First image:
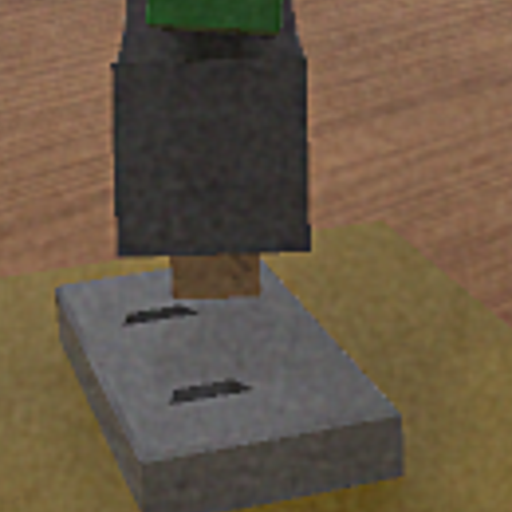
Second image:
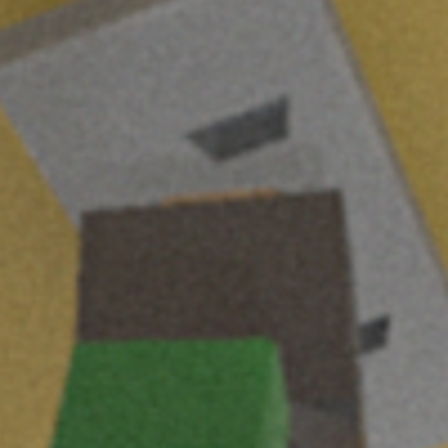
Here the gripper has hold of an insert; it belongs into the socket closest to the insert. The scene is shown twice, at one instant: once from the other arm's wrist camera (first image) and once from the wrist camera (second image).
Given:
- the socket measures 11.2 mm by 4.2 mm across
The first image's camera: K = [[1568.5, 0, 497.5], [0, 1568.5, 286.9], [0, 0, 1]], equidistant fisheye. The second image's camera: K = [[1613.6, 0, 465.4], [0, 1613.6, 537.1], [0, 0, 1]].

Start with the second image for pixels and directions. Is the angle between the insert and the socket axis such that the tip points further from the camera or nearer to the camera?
Nearer
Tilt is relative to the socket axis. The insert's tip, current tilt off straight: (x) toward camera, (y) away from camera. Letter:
x
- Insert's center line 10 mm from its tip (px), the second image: (224, 290)
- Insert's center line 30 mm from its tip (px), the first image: (210, 46)
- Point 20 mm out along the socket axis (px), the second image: (244, 247)
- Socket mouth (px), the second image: (243, 133)
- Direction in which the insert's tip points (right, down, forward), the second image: [-0.09, -0.85, 0.52]
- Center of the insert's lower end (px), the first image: (216, 297)
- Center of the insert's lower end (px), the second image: (223, 206)
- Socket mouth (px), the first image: (208, 391)
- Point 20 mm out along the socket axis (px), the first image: (196, 237)
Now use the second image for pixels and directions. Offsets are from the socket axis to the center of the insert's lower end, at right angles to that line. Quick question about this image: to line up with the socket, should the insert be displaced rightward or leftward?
It should be displaced rightward.
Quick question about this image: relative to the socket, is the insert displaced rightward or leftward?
It's displaced leftward.
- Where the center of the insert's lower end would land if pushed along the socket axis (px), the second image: (224, 139)
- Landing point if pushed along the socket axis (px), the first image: (223, 388)
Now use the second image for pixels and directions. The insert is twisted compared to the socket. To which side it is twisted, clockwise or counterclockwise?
Clockwise
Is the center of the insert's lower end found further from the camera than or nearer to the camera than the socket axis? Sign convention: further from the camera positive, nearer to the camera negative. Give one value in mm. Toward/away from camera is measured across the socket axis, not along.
0.8
